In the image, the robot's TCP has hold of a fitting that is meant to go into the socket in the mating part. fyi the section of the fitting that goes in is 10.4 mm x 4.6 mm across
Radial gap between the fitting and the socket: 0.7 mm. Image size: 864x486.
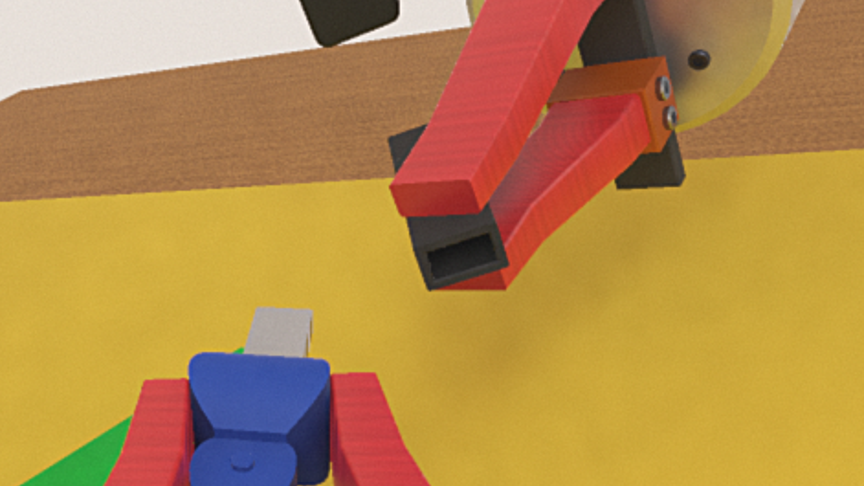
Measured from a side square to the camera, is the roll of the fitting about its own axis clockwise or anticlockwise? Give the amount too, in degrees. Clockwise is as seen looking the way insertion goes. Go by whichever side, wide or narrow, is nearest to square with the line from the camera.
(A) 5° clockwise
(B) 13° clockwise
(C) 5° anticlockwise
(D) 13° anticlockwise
D
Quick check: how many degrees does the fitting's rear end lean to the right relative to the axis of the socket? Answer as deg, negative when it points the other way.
-8
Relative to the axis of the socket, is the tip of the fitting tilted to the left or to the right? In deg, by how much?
8° right
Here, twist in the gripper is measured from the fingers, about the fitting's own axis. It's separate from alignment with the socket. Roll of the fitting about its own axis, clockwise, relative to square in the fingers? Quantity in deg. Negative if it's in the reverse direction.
0
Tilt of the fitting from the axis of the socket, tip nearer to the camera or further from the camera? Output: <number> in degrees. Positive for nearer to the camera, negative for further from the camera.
1
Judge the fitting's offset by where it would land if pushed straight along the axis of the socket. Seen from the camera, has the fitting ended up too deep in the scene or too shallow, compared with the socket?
Too deep
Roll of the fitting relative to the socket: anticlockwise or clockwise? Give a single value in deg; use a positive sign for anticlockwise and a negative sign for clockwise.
-19
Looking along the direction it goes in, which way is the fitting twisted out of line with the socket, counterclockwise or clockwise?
It's twisted 19° clockwise out of line.
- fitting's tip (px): [284, 318]
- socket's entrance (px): [461, 257]
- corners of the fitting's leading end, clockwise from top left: [258, 306], [311, 309], [311, 329], [259, 326]
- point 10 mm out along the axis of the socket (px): [469, 284]
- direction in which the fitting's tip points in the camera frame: [0.20, -0.51, 0.84]
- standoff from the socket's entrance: 4.4 mm
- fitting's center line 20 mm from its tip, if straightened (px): [285, 377]
